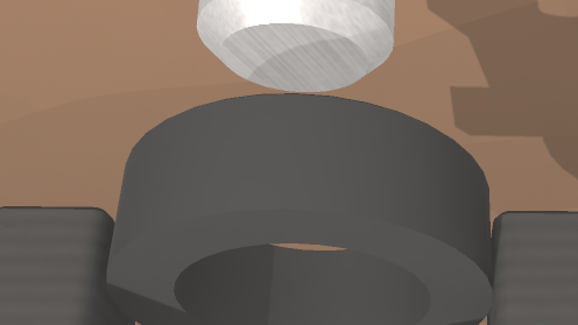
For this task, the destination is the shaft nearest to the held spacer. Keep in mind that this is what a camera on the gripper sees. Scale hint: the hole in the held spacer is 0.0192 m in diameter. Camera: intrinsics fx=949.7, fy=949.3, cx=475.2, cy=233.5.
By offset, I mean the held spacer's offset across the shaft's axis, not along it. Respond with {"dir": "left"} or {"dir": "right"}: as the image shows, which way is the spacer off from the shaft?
{"dir": "right"}
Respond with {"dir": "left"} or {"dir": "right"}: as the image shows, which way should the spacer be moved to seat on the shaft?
{"dir": "left"}
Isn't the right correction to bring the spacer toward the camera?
Yes
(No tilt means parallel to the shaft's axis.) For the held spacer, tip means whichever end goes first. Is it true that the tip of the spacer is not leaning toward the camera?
Yes
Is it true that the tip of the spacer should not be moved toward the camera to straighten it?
No
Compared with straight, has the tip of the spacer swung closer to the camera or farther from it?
farther
